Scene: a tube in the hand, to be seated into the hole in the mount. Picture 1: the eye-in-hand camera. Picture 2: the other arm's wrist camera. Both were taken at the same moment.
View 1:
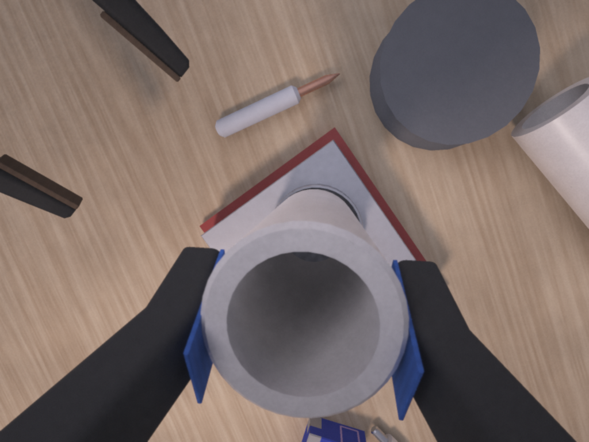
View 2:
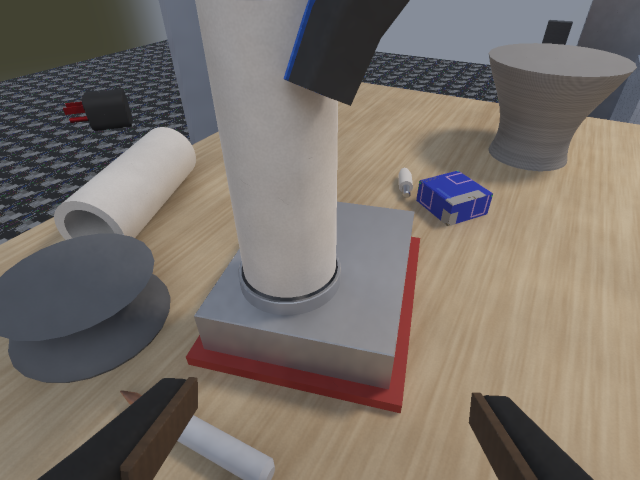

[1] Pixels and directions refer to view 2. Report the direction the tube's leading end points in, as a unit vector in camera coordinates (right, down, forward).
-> [0.01, 0.79, 0.62]

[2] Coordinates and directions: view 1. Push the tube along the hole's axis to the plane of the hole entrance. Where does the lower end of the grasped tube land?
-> (313, 231)

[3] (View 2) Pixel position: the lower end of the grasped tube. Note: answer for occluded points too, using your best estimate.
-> (290, 264)

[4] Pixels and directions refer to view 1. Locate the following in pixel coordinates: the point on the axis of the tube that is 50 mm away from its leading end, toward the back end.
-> (310, 258)

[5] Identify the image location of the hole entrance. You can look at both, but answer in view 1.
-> (315, 232)

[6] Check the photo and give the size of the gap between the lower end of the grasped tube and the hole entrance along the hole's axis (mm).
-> 1.9 mm

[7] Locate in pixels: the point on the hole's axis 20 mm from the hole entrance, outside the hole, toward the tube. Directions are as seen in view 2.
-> (286, 229)

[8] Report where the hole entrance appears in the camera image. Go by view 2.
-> (289, 265)

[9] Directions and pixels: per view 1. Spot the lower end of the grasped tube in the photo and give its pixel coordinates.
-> (313, 231)

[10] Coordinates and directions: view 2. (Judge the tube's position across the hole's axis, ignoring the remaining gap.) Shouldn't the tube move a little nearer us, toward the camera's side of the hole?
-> No

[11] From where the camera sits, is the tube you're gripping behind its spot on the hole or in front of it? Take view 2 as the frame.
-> In front

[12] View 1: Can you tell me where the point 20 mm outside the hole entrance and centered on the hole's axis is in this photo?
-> (315, 240)

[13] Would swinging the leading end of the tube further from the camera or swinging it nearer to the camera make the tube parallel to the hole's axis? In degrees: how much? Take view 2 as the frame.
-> 0°

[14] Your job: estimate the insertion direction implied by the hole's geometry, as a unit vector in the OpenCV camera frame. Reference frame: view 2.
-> [0.01, 0.79, 0.62]

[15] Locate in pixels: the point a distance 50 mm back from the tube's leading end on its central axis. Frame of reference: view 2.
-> (281, 158)

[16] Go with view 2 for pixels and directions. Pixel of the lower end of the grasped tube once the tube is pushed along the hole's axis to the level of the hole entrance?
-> (290, 267)

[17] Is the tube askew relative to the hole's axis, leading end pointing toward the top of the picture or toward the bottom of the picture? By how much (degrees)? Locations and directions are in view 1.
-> 0°

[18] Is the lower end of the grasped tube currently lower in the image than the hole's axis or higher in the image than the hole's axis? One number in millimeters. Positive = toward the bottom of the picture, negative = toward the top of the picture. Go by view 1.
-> -0.5
